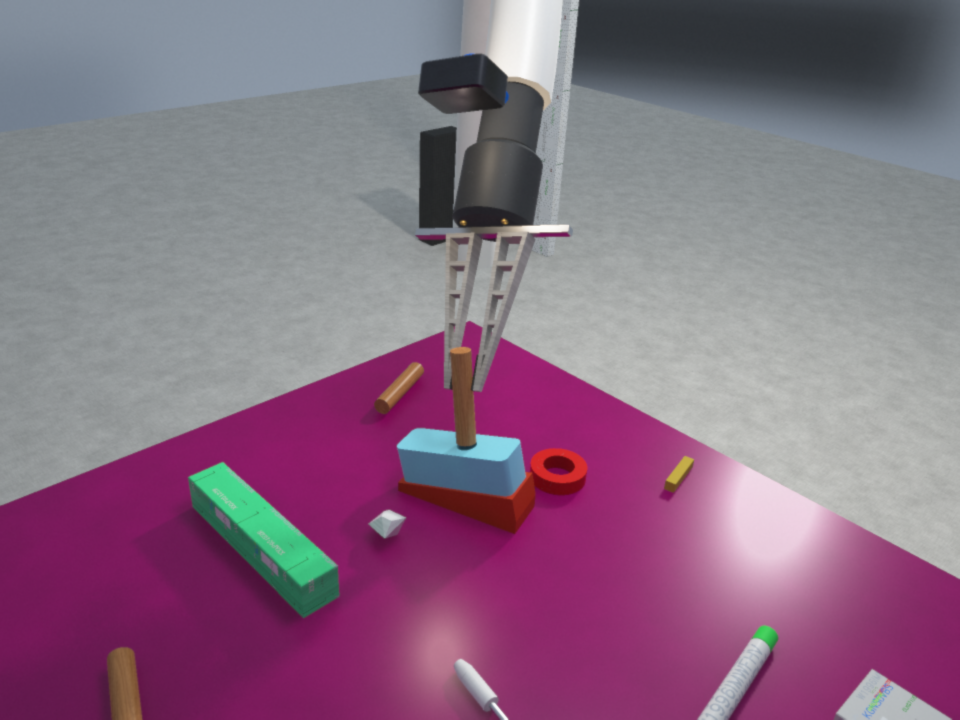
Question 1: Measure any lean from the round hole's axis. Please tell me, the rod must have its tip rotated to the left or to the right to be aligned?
To the right.

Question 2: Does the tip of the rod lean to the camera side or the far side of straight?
It leans to the camera side, by 5°.
